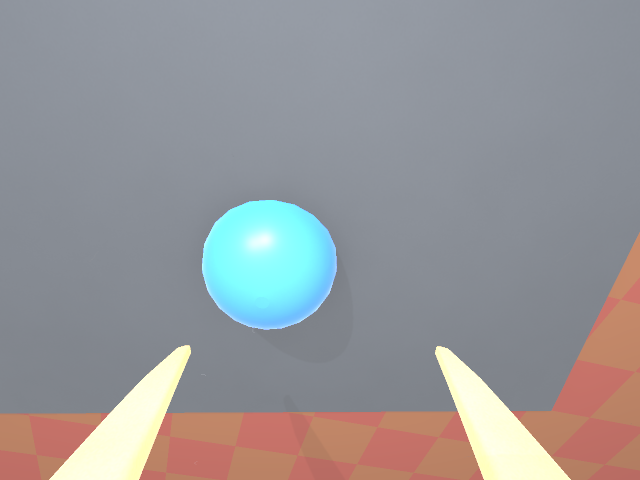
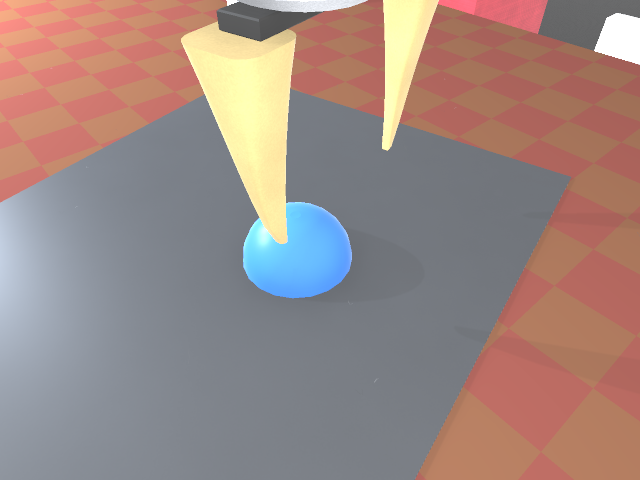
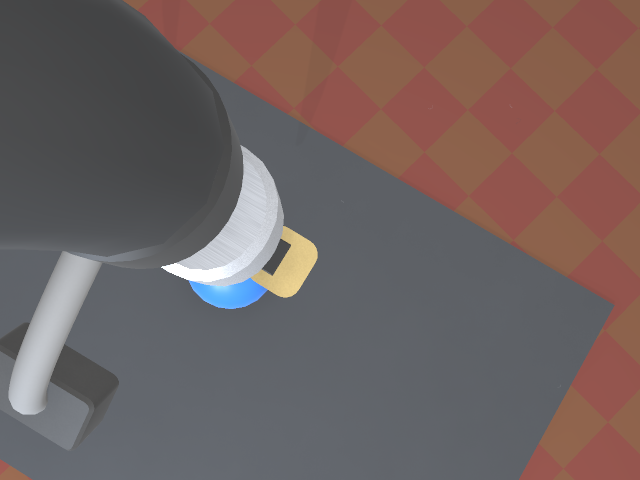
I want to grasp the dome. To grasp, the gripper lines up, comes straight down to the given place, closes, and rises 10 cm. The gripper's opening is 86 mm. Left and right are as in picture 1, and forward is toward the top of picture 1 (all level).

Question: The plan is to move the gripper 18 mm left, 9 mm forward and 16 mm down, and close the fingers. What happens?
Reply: It slips out of the fingers as they lift.

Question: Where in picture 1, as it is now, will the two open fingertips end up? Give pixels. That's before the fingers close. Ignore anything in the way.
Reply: (152, 300) and (380, 302)
